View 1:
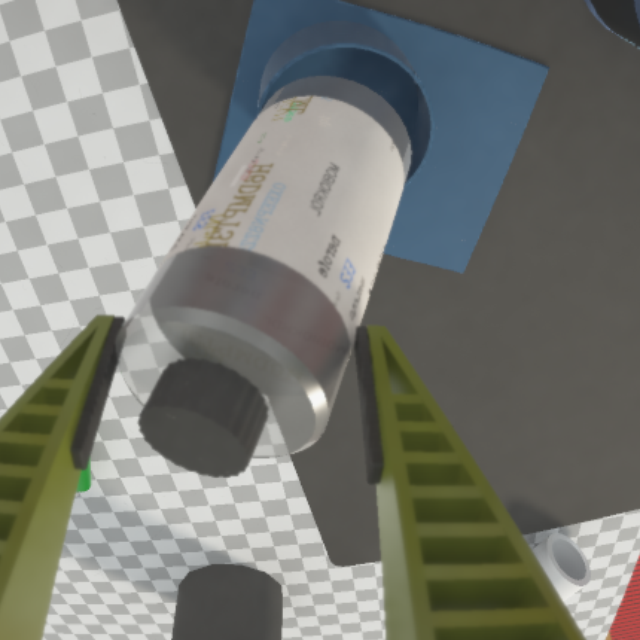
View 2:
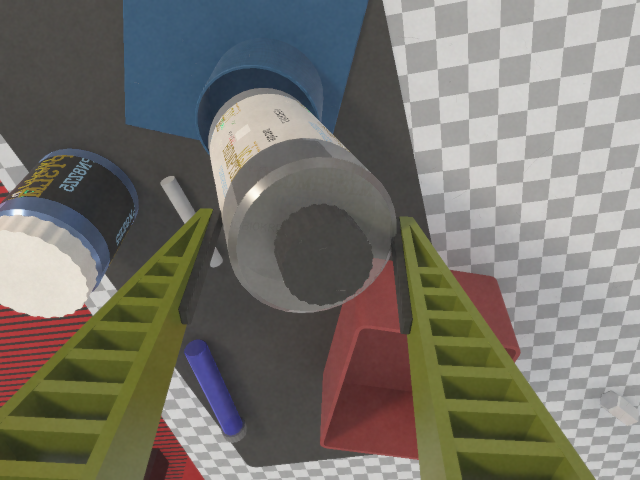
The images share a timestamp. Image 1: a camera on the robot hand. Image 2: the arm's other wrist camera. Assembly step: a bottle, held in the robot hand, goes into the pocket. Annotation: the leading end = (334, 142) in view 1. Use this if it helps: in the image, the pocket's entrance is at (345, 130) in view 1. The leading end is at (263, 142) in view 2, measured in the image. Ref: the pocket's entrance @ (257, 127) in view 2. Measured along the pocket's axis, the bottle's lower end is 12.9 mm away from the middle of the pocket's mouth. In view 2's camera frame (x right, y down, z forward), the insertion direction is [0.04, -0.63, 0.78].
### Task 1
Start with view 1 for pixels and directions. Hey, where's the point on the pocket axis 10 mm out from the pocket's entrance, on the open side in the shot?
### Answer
(347, 141)
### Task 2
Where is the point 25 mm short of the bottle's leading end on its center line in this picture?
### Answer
(312, 189)
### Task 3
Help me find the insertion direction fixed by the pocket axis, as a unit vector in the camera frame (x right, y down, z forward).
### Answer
[0.04, -0.63, 0.78]
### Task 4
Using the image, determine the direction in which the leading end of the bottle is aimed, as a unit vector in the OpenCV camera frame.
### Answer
[0.32, -0.73, 0.60]
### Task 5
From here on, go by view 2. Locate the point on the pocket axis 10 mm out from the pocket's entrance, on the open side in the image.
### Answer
(254, 138)
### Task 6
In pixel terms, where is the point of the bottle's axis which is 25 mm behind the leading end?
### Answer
(272, 160)
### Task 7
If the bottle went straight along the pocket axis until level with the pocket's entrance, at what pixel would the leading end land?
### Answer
(266, 128)
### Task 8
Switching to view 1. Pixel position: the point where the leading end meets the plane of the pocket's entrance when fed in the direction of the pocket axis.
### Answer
(332, 128)
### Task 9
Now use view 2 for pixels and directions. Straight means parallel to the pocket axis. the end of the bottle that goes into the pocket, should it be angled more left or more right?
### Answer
right
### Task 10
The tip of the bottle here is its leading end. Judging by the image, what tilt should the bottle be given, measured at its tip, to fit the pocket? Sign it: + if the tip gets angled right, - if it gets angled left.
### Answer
12°
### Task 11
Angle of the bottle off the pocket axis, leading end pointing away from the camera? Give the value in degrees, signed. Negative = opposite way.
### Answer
16
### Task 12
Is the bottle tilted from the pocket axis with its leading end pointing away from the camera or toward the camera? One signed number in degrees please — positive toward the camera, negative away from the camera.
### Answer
-16
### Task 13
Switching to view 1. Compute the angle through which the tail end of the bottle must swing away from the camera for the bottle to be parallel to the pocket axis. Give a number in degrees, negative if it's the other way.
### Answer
-8
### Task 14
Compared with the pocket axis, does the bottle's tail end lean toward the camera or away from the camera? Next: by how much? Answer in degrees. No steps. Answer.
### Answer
8 degrees away
